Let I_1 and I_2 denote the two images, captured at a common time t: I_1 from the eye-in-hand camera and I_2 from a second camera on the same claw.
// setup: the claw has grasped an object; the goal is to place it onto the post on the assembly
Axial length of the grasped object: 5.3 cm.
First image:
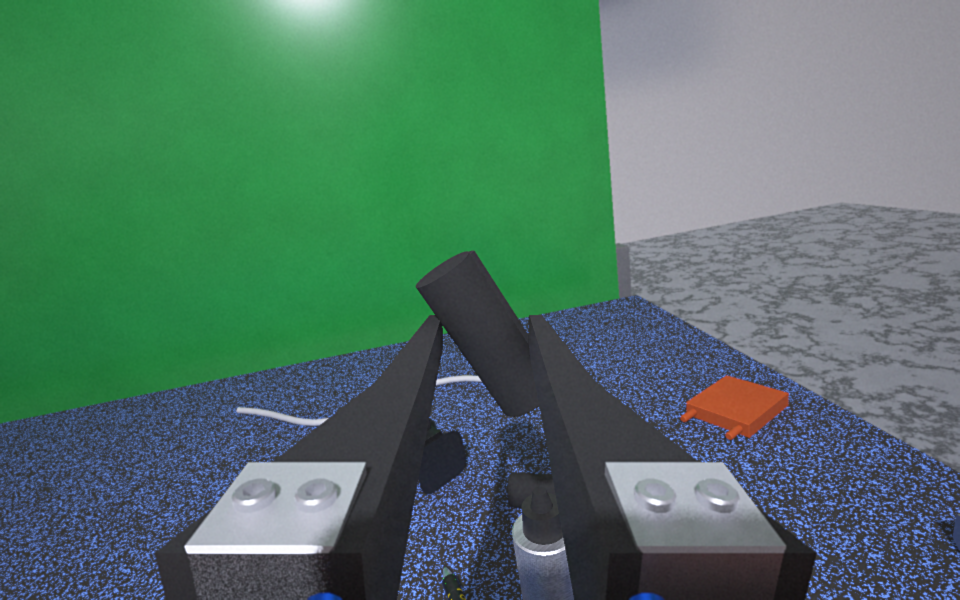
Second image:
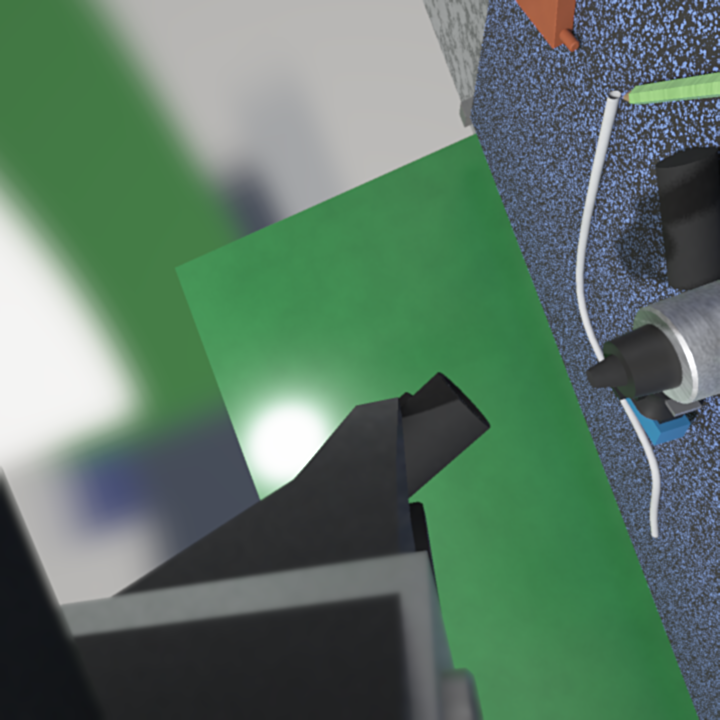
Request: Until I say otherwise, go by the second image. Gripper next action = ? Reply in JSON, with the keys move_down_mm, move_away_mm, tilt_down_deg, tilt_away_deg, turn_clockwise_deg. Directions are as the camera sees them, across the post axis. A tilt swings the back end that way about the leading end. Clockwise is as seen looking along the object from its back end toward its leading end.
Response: {"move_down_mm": 5.4, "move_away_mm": -13.1, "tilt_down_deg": -22, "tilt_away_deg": -7, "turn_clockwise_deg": 0}
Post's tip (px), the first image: (539, 490)
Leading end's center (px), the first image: (528, 396)
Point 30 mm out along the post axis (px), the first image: (528, 410)
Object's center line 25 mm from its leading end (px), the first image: (489, 339)
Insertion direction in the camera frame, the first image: [0.15, 0.94, 0.30]
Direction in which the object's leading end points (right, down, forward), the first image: [0.53, 0.80, 0.28]
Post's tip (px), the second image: (590, 379)
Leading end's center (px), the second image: (464, 398)
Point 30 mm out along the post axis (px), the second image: (461, 422)
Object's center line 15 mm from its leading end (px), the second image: (423, 435)
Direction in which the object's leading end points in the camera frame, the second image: [0.70, -0.69, -0.20]
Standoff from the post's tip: 0.027 m
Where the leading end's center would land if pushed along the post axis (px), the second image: (567, 362)
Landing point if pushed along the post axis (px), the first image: (537, 464)
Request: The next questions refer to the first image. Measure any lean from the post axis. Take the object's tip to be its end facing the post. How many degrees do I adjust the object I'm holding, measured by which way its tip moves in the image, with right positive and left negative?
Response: -24°
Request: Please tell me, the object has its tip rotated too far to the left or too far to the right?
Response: Too far to the right.
